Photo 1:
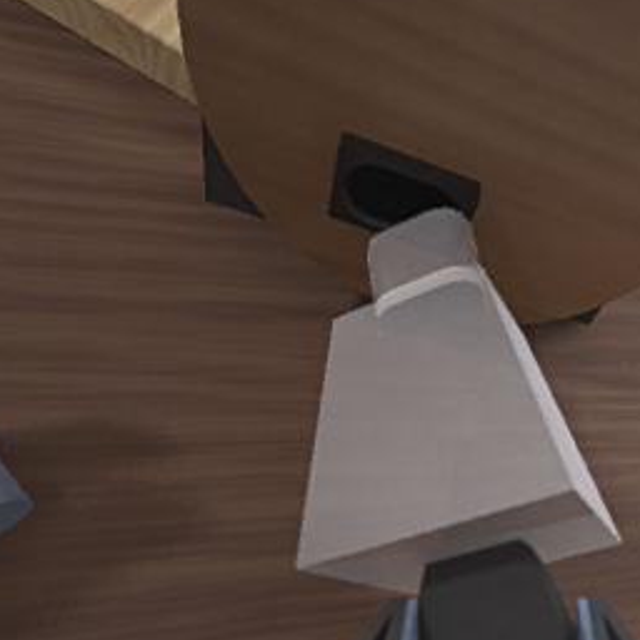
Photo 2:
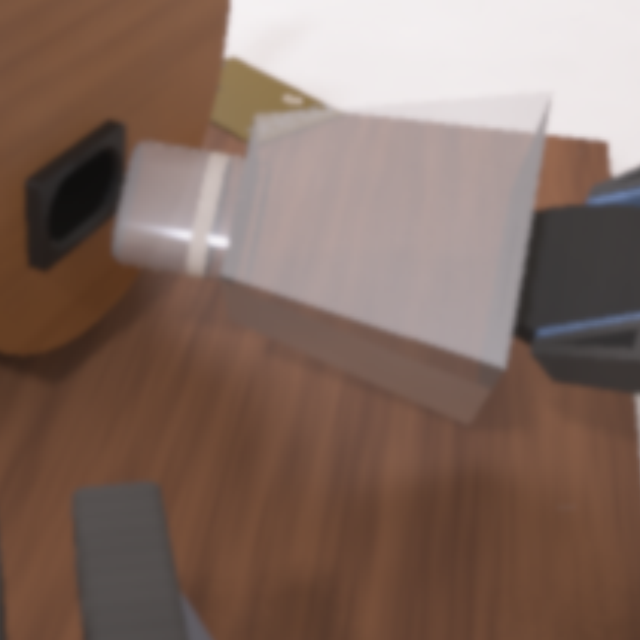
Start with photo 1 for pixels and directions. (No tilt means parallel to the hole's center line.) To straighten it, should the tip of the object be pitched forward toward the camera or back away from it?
The tip should be pitched back away from the camera.

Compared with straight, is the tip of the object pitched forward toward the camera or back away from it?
The tip is pitched forward toward the camera.

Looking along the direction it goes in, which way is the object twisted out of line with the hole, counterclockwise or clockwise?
It's twisted 40° counterclockwise out of line.

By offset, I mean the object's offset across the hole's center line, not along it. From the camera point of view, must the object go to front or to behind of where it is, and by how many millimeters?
To front, 1 mm

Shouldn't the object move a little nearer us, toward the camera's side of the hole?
Yes

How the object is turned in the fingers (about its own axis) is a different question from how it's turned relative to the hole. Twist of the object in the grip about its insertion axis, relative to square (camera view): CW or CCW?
CCW

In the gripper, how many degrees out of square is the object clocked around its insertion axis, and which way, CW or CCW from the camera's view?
19° CCW

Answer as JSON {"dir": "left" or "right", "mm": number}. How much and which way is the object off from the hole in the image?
{"dir": "right", "mm": 4}

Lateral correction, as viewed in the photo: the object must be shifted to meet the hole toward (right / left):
Left

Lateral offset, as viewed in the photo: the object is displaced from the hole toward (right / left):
Right

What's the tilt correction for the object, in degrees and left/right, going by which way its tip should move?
16° right

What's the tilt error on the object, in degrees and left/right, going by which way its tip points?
16° left
